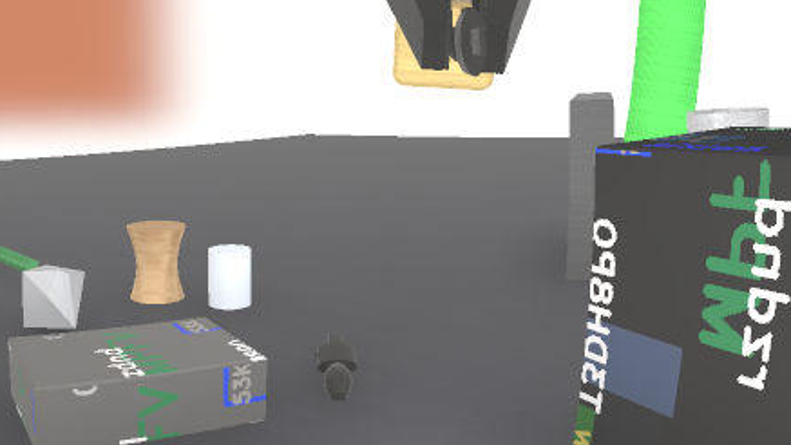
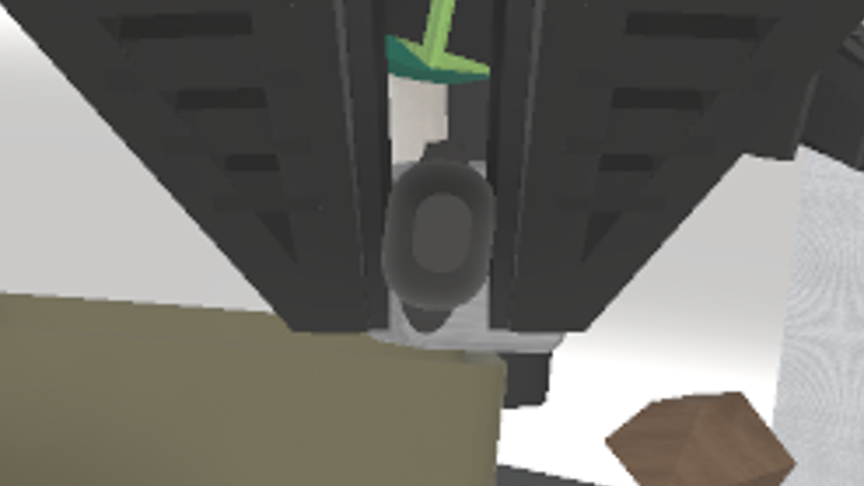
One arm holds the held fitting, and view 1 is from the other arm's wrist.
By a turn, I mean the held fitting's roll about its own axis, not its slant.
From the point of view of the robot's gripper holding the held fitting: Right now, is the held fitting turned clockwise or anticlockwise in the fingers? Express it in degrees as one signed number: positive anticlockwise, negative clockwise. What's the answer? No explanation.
-7.0
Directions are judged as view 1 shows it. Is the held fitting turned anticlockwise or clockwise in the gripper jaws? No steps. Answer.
Anticlockwise
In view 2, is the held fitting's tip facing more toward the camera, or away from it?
Away
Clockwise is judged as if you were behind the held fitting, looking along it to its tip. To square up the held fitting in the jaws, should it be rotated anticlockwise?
Yes
